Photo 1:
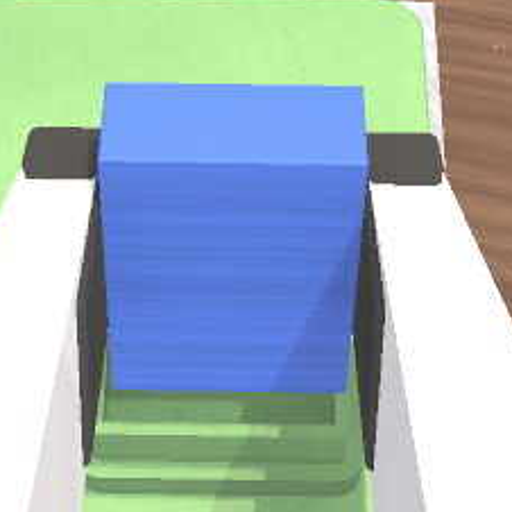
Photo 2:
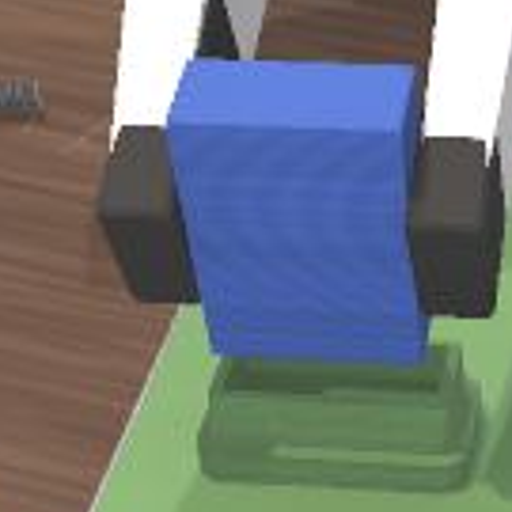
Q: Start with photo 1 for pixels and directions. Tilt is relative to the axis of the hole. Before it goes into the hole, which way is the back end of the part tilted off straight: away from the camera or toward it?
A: The back end is tilted 10° away from the camera.
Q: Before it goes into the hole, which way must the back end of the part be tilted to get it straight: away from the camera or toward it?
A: The back end must be tilted 10° toward the camera.
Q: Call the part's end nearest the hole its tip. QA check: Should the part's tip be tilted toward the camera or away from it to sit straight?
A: The tip should be tilted 10° away from the camera.
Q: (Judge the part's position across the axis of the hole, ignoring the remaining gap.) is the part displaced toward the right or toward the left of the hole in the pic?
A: toward the right
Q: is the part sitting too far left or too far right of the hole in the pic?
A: too far right
